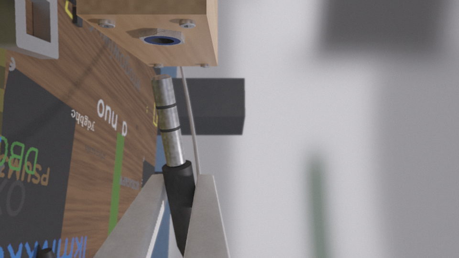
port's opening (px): (162, 40)
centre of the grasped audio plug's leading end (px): (160, 75)
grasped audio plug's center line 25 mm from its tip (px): (174, 151)
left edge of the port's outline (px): (150, 40)
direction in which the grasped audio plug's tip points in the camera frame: [-0.12, -0.95, -0.27]
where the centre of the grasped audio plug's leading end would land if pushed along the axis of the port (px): (160, 40)
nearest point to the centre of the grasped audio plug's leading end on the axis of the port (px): (162, 75)
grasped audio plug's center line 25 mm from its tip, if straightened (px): (160, 156)

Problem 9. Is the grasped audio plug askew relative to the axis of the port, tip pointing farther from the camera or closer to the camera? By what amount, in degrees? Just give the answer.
13.2° closer

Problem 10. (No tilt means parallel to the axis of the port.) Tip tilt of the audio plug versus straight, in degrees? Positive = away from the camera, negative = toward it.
-13.2°

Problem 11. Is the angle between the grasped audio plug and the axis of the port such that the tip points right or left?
left

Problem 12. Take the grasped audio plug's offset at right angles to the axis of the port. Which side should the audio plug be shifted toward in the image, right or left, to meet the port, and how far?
Right, 0.7 mm

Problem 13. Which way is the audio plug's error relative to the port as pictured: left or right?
Left
